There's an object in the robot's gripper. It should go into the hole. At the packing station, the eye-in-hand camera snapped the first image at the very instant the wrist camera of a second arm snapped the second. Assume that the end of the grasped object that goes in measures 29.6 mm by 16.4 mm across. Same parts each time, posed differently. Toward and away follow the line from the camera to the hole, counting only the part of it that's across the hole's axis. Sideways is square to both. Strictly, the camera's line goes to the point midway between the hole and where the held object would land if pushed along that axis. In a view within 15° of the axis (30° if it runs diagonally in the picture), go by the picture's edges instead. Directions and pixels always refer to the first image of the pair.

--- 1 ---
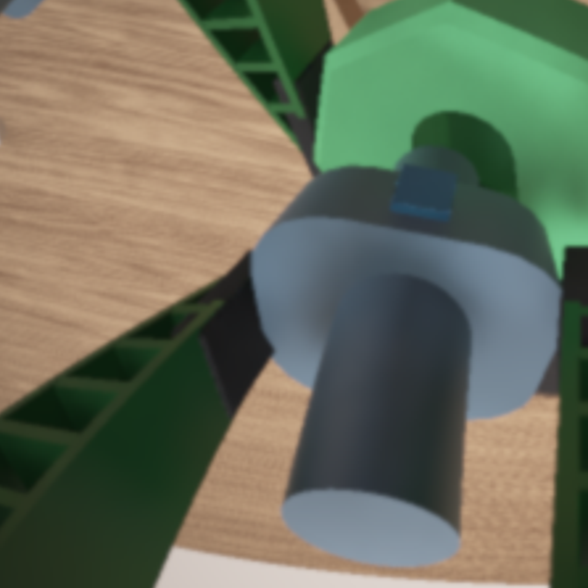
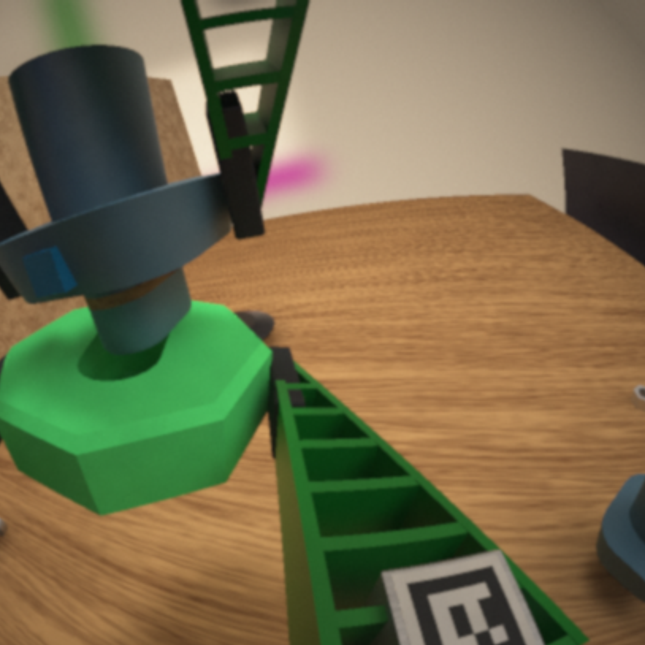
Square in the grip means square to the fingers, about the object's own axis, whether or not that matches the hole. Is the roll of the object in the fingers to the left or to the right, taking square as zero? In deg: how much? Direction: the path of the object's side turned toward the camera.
Right, 17°
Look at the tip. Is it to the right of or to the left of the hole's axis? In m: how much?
Left, 0.0042 m
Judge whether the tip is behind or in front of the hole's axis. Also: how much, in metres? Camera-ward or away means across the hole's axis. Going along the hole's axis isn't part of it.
Behind, 0.0051 m
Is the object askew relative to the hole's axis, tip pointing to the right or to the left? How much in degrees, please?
Left, 10°
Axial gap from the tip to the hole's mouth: 0.0037 m

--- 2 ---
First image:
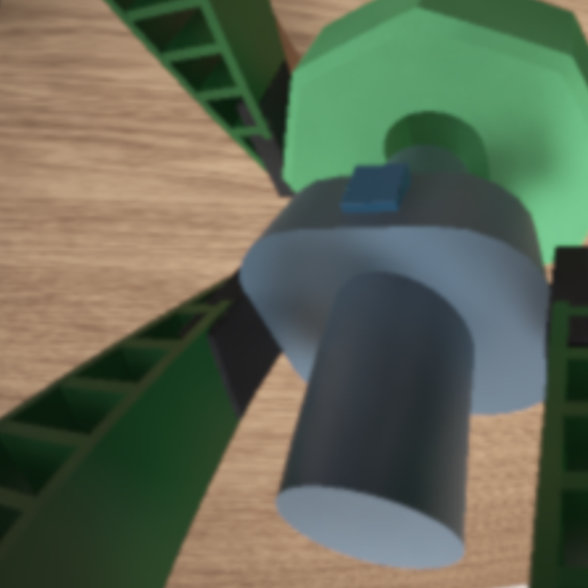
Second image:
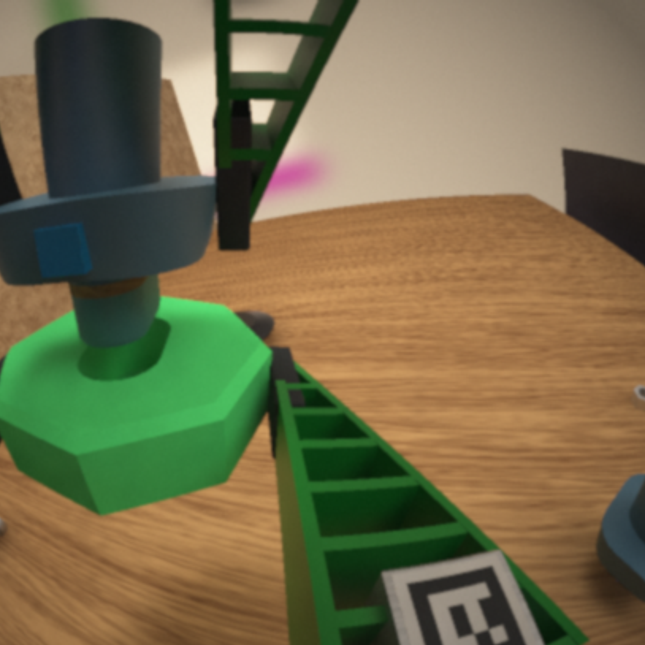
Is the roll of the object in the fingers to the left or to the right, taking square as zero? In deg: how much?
0°
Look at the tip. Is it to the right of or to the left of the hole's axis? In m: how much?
0.0000 m
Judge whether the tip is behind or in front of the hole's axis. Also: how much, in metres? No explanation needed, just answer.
0.0000 m
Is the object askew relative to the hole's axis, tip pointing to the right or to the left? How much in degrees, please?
0°
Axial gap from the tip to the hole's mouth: 0.0065 m

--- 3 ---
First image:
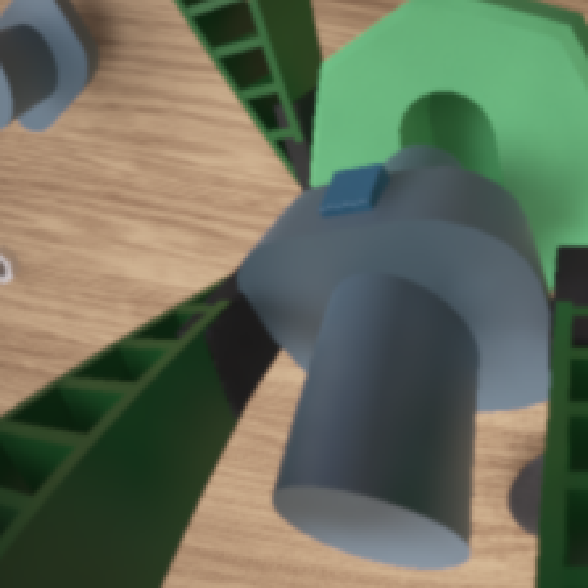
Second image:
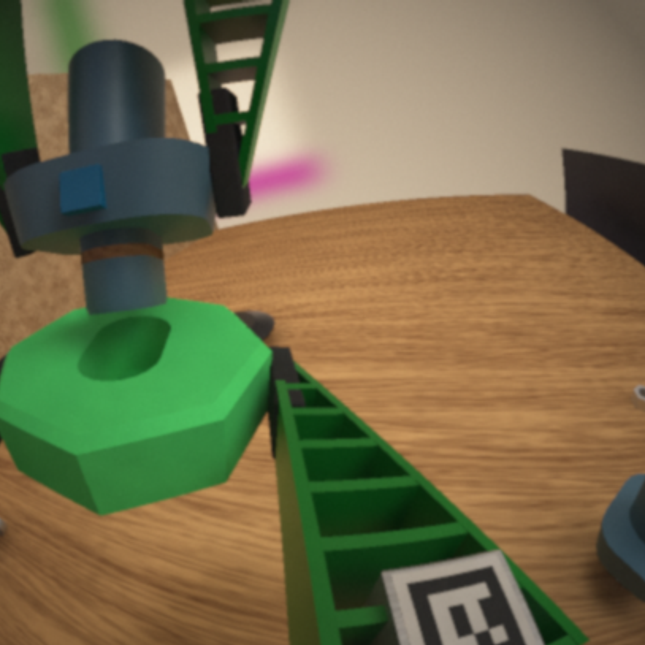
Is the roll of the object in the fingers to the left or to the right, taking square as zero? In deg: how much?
Left, 9°
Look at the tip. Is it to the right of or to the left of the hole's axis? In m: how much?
Left, 0.0011 m
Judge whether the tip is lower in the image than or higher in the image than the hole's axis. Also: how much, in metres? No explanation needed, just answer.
Lower, 0.0030 m
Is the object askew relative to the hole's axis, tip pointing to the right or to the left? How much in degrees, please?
Left, 6°
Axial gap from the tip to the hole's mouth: 0.0081 m

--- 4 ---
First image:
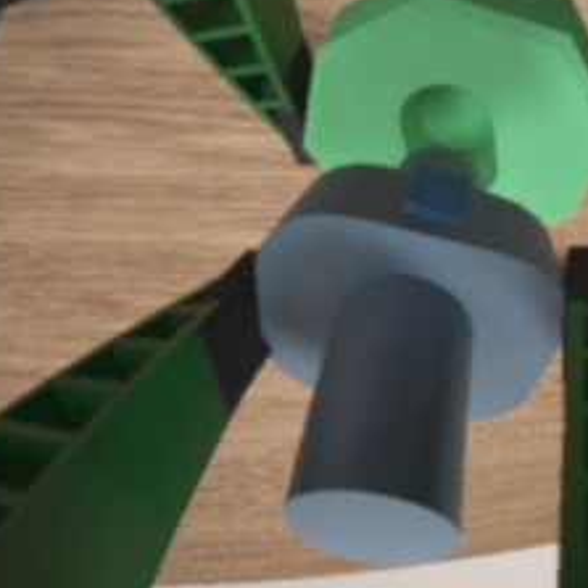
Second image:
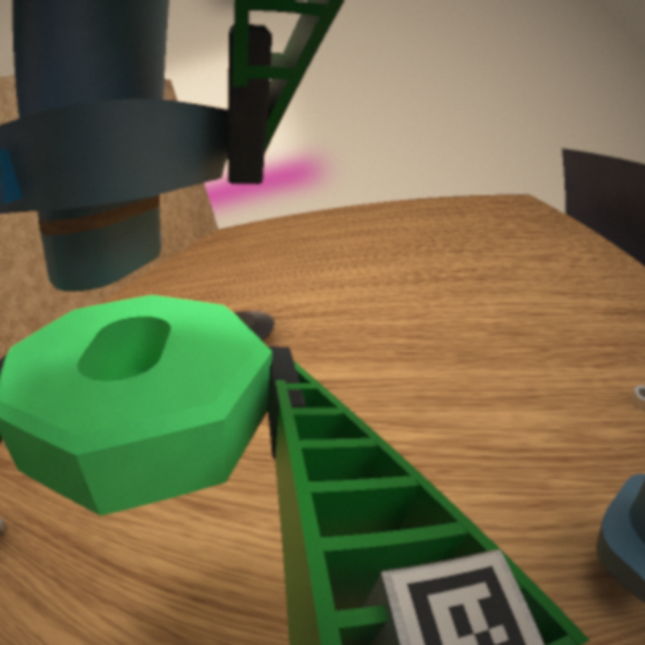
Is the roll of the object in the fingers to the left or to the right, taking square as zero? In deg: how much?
Right, 21°
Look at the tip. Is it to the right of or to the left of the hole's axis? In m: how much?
Left, 0.0013 m
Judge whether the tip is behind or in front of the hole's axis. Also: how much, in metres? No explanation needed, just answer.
In front, 0.0041 m
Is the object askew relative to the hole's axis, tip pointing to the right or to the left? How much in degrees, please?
Right, 2°
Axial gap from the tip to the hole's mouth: 0.0212 m
